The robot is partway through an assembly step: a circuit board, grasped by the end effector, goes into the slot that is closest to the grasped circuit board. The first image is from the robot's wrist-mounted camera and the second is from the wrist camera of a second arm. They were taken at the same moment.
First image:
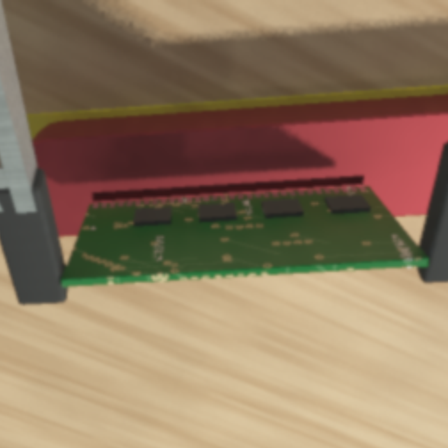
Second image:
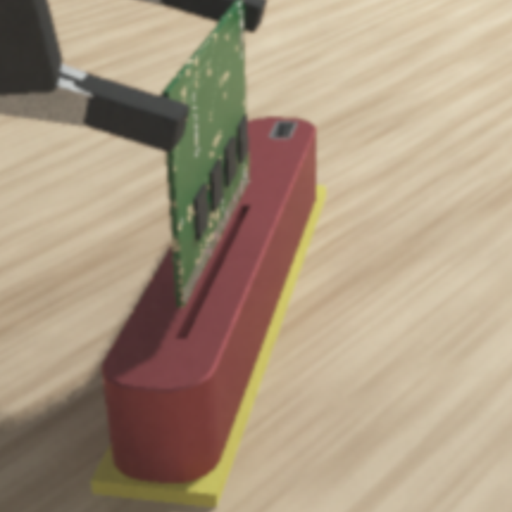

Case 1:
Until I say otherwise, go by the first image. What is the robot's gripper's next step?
It's lined up and straight, so slide it straight in.
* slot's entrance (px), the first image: (226, 188)
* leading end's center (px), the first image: (227, 197)
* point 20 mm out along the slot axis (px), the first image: (230, 213)
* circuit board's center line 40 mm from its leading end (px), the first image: (239, 259)
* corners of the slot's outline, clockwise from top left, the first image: (93, 192), (362, 174), (361, 184), (94, 201)
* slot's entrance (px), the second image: (217, 264)
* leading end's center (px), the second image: (216, 237)
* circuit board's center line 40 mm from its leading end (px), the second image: (208, 71)
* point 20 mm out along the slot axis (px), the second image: (212, 187)
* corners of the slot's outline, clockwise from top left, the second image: (241, 205), (250, 206), (186, 338), (175, 337)
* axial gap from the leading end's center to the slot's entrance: 7.2 mm
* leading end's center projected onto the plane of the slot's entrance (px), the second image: (218, 264)
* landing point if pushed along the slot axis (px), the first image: (226, 189)
